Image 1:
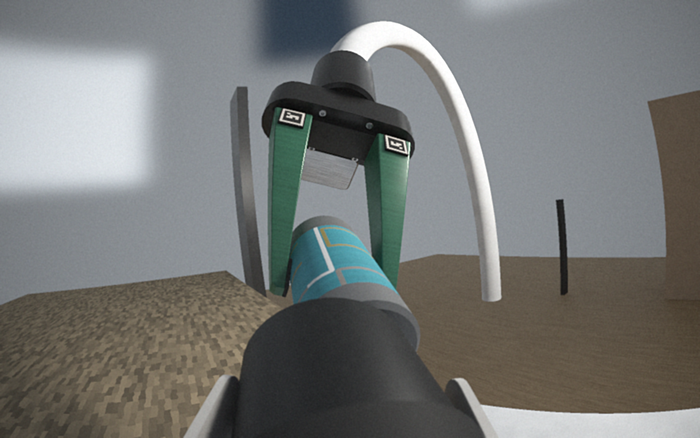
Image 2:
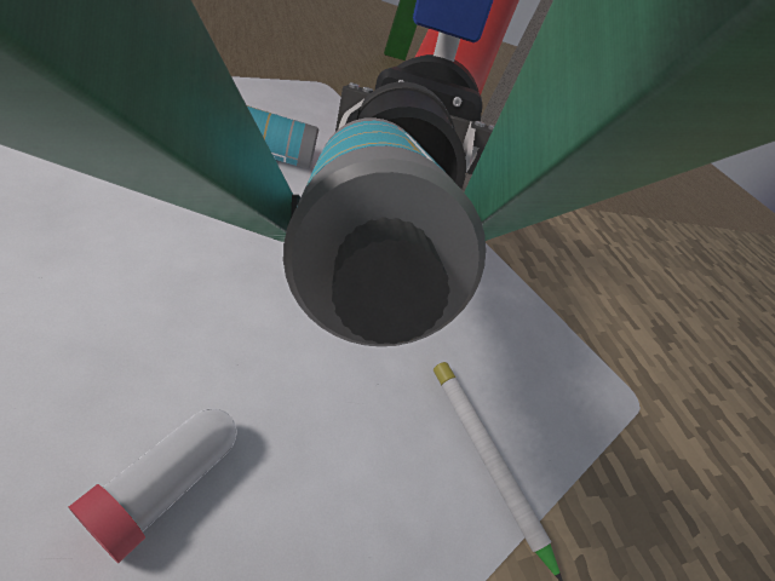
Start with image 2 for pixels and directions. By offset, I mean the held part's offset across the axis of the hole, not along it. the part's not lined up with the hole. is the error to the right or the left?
to the left

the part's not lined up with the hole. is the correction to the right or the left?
to the right

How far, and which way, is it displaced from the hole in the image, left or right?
13.7 mm left

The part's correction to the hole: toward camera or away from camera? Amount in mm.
Away from camera, 2.4 mm.

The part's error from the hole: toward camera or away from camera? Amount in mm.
Toward camera, 2.4 mm.

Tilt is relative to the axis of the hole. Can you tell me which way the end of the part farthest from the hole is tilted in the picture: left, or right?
Right

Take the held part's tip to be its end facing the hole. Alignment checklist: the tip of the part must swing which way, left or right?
right

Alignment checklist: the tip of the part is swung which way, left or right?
left

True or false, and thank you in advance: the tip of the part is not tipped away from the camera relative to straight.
False

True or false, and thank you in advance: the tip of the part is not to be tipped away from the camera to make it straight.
True
